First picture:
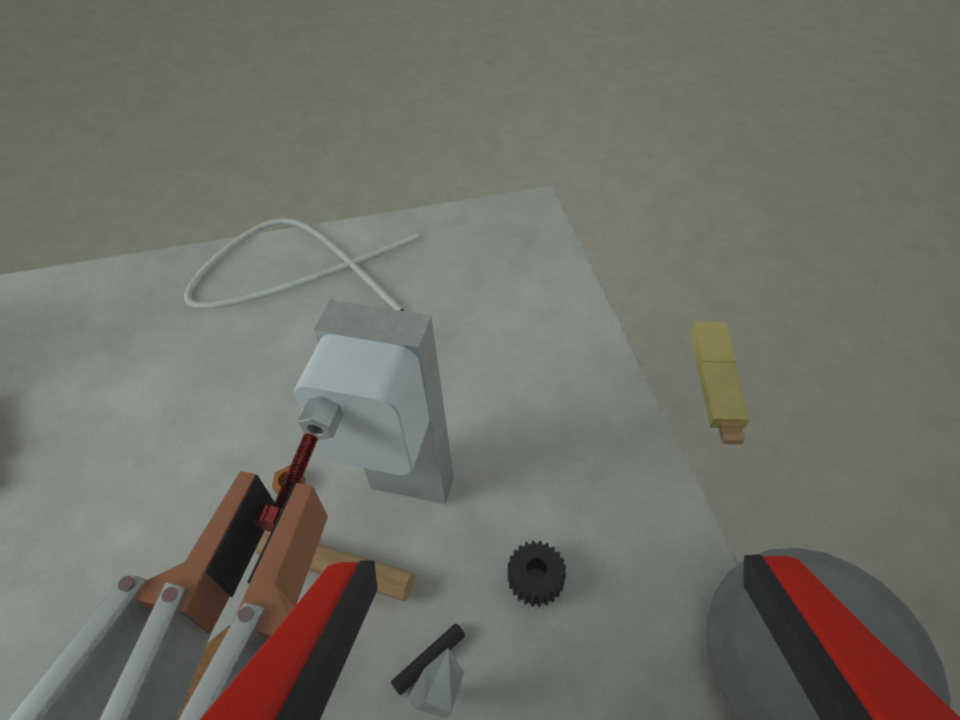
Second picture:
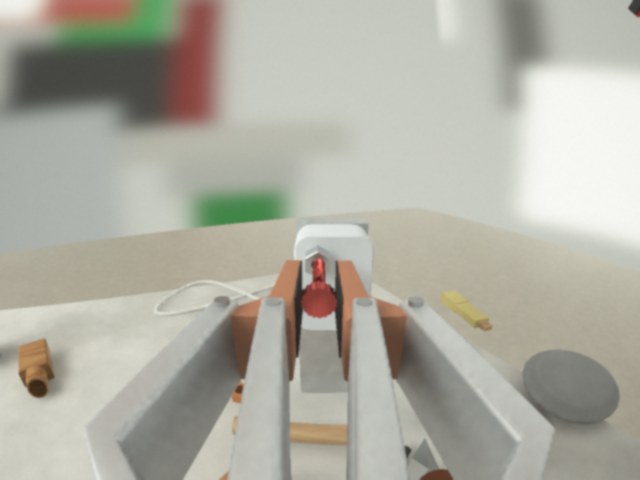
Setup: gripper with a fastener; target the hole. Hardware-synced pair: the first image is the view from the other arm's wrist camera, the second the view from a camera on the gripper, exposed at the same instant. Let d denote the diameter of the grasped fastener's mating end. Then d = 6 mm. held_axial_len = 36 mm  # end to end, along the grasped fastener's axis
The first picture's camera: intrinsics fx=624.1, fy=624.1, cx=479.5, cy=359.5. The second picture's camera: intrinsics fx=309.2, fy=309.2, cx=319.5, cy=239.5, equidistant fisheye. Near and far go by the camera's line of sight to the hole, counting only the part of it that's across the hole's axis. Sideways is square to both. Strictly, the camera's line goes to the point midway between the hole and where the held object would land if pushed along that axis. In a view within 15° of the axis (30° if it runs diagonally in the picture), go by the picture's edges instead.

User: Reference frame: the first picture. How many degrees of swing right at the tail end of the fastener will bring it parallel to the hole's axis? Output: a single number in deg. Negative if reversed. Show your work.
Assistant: Tip at (311, 436)
30 mm back along its center line: (279, 511)
If it were straight, that would be at (276, 507)
The difference has a component of 4.0 px right
At about 2.9 px/mm, that's 4.0 / 2.9 = 1.4 mm
Its tail end leans asin(1.4 / 30) = 3° that way, so its tip points left
Answer: -3

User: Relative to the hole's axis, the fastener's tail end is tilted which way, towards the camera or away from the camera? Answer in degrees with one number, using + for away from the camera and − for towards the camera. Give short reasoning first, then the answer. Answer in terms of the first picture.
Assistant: If it were straight, the fastener would be seen about 64° from end-on
It's seen about 70° from end-on
Its tail end leans 70 - 64 = 6° away from the camera, so its tip points towards the camera
Answer: +6

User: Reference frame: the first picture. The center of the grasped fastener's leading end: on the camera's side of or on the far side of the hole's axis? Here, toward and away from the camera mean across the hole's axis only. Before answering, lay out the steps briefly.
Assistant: The first picture: tip at (311, 436), hole at (315, 430)
The second picture: tip at (318, 263), hole at (317, 265)
Let g be the gap along the axis, d the offset away from the first picture's camera, and s the offset to the right in the first picture
s ≈ -0.3 mm
In the first picture it looks 2.8 mm out along the axis: 0.9 g + 0.44 d = 2.8
In the second picture it looks -0.7 mm out along the axis: 0.35 g + 0.85 d + 0.41 s = -0.7
Solving: g = 4.3 mm, d = -2.5 mm
Answer: Camera's side
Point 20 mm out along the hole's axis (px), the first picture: (293, 475)
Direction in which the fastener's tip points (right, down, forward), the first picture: [0.23, -0.82, 0.53]
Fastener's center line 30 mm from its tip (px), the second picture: (318, 295)
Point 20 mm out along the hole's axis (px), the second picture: (317, 280)
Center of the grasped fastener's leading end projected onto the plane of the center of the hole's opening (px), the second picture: (318, 261)
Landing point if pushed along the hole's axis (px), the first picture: (315, 427)

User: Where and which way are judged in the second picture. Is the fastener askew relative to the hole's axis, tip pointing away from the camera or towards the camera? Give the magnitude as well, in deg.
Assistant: Towards, 6 deg

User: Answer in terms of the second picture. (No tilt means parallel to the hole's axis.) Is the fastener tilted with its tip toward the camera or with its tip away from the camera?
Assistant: It's tilted 6° with its tip toward the camera.
